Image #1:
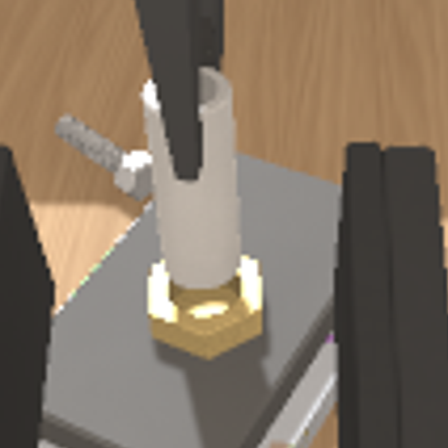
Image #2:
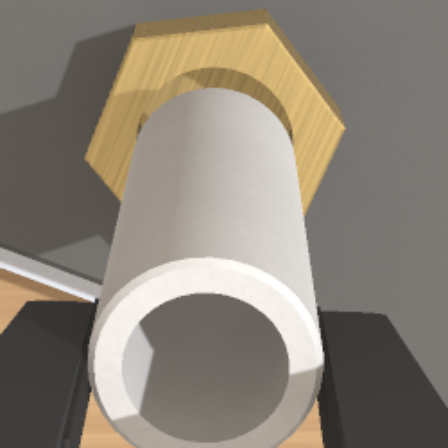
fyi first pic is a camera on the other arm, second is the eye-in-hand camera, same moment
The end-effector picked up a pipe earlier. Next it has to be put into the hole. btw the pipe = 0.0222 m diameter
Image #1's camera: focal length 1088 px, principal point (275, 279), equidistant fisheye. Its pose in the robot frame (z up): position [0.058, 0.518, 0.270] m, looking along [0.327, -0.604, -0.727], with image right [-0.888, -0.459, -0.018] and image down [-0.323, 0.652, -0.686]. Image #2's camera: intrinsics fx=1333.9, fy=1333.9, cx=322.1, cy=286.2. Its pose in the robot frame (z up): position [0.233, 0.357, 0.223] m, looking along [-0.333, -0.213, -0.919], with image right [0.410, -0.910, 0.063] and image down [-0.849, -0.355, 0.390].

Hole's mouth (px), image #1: (204, 287)
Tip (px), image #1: (202, 261)
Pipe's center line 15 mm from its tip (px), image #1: (198, 223)
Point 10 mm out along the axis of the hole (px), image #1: (202, 263)
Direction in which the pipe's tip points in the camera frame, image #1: [0.02, 0.69, 0.73]
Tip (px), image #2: (214, 167)
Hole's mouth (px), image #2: (215, 144)
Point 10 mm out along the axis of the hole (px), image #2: (214, 165)
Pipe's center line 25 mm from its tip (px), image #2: (211, 232)
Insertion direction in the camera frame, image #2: [-0.06, -0.39, 0.92]
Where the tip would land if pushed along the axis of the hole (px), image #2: (215, 144)
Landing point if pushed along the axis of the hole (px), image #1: (204, 287)
